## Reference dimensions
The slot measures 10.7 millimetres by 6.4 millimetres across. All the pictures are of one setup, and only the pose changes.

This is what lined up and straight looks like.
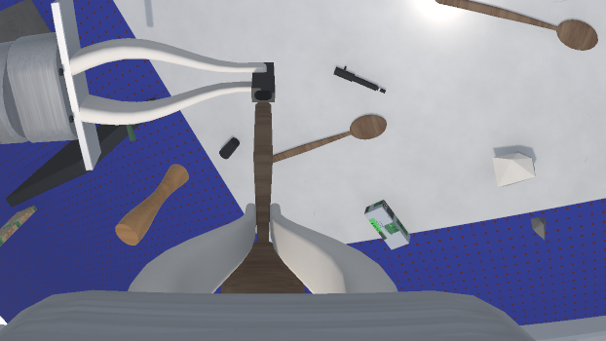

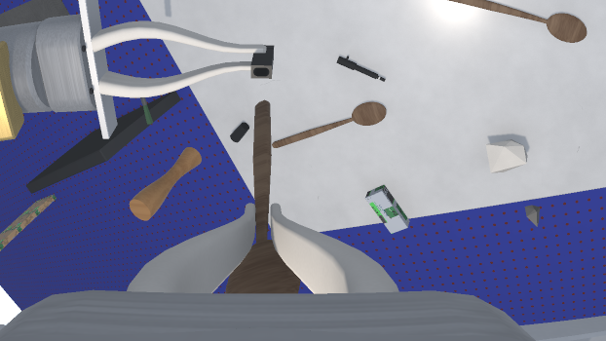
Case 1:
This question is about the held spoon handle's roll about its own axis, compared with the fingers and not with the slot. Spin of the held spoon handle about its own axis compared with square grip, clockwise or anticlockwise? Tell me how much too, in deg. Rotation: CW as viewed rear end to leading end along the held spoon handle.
anticlockwise, 25°
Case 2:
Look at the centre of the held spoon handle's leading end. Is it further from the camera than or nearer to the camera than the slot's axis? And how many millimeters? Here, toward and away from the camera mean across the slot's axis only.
nearer, 1.1 mm
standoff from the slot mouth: 49.1 mm

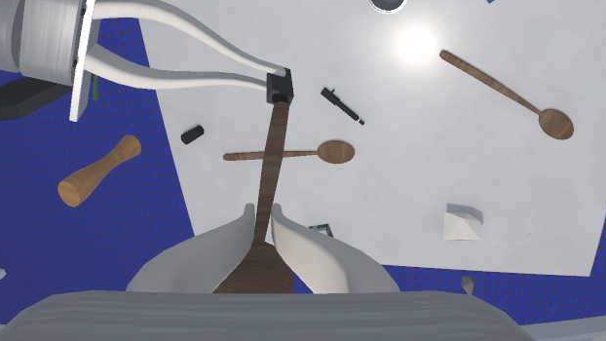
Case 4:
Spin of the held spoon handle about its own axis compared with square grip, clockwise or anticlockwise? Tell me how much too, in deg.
0°
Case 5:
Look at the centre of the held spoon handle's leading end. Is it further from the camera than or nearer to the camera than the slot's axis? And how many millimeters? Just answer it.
nearer, 1.5 mm
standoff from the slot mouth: 10.0 mm

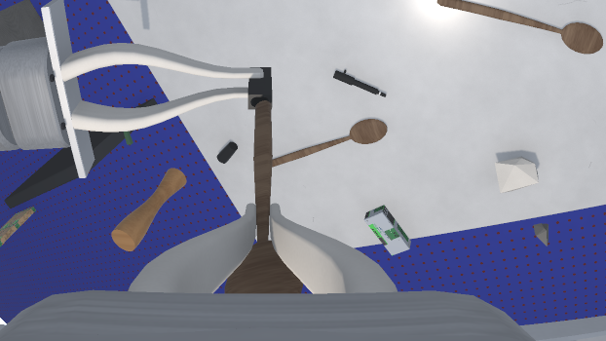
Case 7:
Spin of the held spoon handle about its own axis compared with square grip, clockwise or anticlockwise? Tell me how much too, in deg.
anticlockwise, 19°
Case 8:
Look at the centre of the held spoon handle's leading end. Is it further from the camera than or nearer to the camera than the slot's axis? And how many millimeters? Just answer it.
further, 0.5 mm
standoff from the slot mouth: 0.2 mm

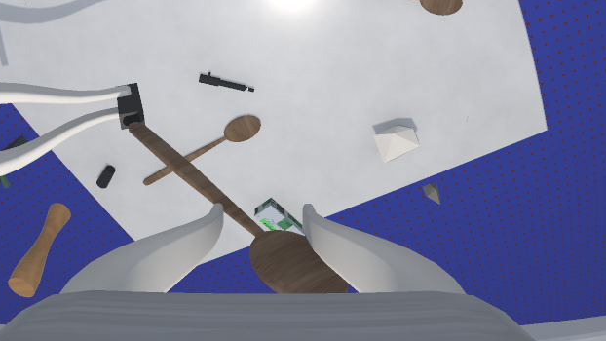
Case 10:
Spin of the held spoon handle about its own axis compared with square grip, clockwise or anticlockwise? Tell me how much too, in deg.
0°
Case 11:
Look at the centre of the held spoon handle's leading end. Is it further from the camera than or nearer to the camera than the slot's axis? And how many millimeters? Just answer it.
further, 1.6 mm
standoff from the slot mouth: 3.2 mm

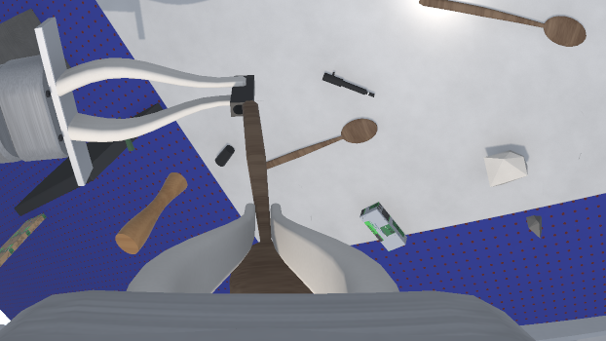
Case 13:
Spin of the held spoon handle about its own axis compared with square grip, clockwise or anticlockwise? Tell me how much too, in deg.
0°
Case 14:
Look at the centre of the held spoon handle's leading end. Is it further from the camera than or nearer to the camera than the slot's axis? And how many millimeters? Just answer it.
nearer, 10.7 mm
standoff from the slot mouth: 12.1 mm

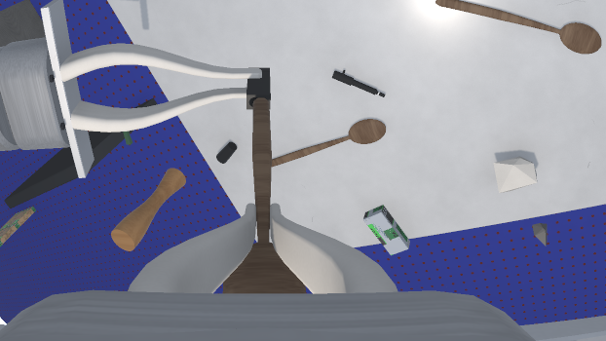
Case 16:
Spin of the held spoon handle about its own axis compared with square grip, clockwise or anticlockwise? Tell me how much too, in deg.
0°
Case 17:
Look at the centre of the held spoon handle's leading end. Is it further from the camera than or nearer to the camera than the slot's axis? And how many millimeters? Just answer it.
nearer, 2.1 mm
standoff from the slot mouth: 1.2 mm

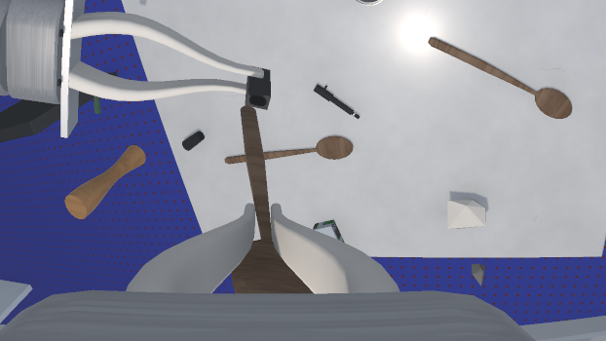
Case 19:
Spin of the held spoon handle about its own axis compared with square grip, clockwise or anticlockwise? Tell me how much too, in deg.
clockwise, 15°
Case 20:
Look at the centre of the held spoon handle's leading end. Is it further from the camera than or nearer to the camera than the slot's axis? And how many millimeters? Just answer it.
nearer, 1.2 mm
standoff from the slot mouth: 12.6 mm
